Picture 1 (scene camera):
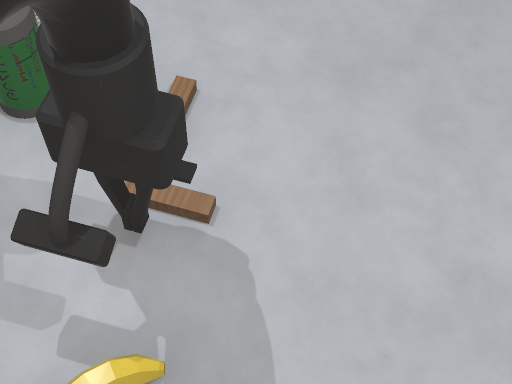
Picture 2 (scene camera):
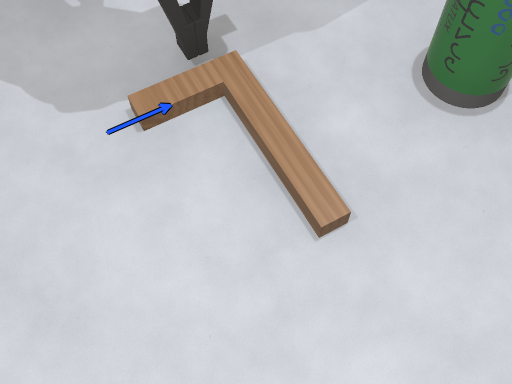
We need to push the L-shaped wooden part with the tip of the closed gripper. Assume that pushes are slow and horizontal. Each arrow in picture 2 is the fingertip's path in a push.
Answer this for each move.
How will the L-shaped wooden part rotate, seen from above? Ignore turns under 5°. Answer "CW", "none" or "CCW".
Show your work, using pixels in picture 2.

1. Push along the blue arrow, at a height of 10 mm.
Center of mass: [244, 124]
Path: [108, 132] to [169, 105]
Looking along the push, its line passes 39 mm left of the center of mass.
Pushing on the left turns it clockwise.
Answer: CW
